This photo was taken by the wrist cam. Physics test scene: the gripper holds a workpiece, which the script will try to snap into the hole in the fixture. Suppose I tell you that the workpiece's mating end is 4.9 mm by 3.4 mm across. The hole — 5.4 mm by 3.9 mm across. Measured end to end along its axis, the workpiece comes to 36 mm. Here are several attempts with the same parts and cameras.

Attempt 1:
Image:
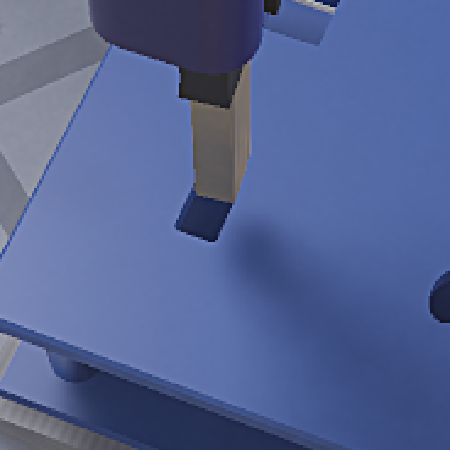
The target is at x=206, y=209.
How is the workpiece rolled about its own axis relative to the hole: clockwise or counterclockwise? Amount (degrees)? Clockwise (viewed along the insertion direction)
Counterclockwise, 7°
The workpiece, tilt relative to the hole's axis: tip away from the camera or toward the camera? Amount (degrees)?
Toward, 1°
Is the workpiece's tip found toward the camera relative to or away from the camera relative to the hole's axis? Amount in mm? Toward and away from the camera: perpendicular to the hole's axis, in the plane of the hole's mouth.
Toward, 0.3 mm
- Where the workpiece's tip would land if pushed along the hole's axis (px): x=224, y=212

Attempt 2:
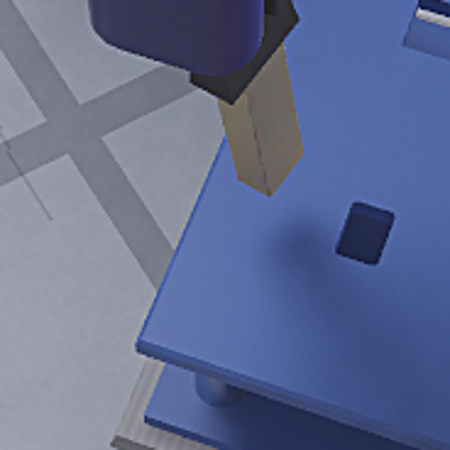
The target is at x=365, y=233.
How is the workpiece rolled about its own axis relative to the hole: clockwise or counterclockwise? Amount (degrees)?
Clockwise, 16°
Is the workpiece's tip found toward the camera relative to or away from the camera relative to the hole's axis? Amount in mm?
Away, 1.5 mm
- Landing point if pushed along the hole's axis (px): x=269, y=207

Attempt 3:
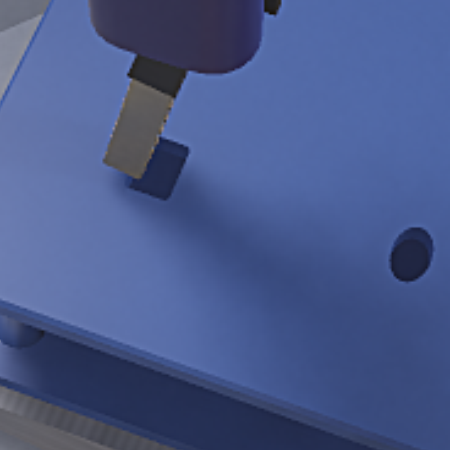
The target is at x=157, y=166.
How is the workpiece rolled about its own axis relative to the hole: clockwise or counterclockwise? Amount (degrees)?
0°
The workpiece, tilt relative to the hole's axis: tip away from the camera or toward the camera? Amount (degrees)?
Away, 2°
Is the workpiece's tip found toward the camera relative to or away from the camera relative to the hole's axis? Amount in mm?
Away, 0.7 mm
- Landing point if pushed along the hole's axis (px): x=131, y=158

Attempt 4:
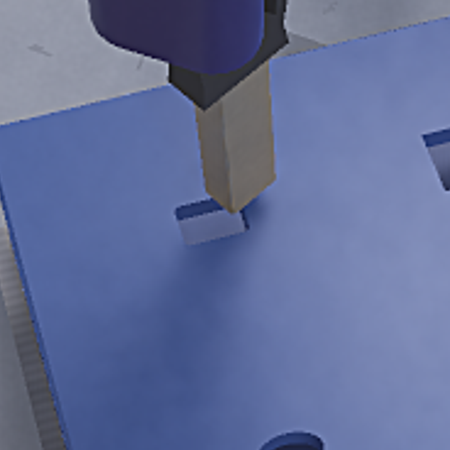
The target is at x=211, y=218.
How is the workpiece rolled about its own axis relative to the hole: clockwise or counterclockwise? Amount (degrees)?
Counterclockwise, 27°
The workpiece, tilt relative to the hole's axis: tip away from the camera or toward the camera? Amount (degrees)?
Away, 1°
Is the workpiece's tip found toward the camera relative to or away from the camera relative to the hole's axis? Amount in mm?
Away, 1.8 mm
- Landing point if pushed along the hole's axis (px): x=241, y=198

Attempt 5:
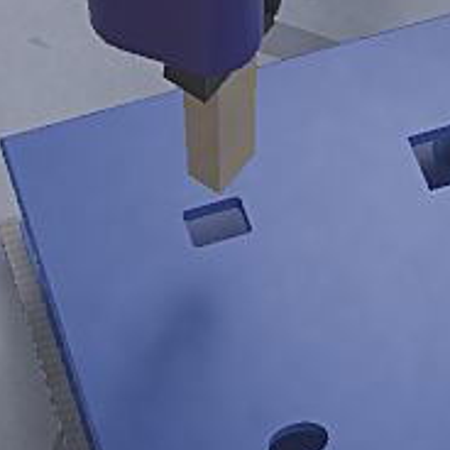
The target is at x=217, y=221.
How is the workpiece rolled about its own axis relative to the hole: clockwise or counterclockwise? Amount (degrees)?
Counterclockwise, 35°
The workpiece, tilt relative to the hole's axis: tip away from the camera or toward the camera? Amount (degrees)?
0°
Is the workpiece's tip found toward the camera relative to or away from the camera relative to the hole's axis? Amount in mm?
Toward, 1.1 mm
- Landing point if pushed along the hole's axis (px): x=221, y=232

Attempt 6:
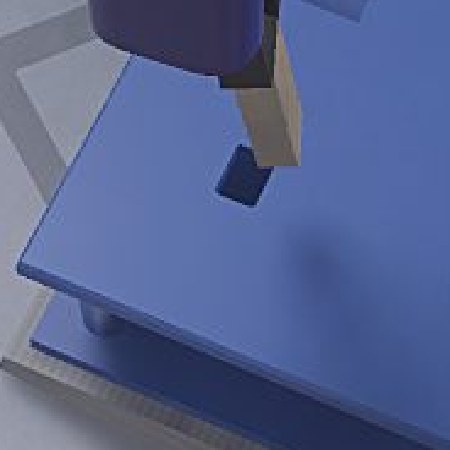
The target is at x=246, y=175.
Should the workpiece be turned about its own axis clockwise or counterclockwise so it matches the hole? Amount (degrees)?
Clockwise, 19°
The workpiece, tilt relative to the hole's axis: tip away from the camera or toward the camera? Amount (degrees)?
Away, 4°
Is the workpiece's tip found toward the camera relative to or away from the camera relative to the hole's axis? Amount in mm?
Toward, 2.1 mm
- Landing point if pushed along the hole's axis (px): x=272, y=200

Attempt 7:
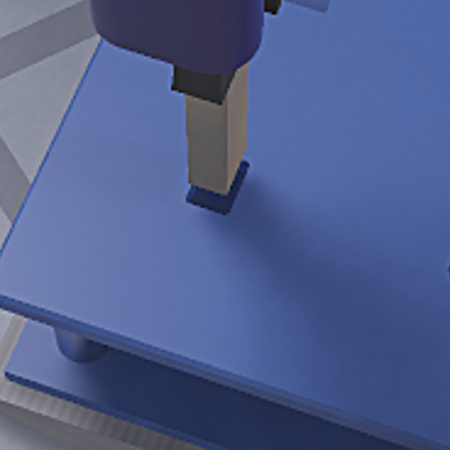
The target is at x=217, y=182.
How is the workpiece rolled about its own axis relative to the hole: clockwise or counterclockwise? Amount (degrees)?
0°
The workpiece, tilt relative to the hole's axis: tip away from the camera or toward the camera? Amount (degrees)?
0°
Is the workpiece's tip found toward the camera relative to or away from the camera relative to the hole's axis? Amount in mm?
0.0 mm
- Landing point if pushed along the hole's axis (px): x=217, y=182

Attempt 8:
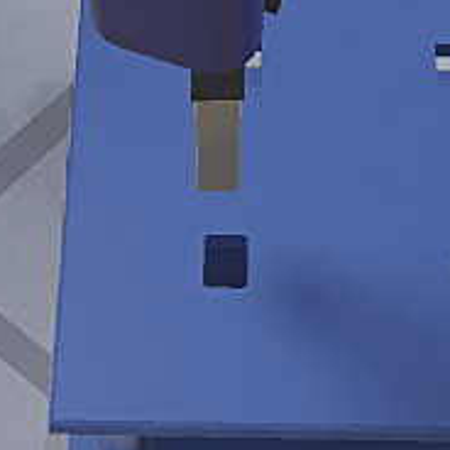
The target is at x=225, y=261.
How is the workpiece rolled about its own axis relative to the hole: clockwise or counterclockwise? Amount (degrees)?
Counterclockwise, 2°
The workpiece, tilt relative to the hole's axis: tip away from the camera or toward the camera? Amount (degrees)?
Away, 4°
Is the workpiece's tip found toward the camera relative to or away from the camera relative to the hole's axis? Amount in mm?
Away, 1.6 mm
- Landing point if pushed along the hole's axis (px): x=217, y=245
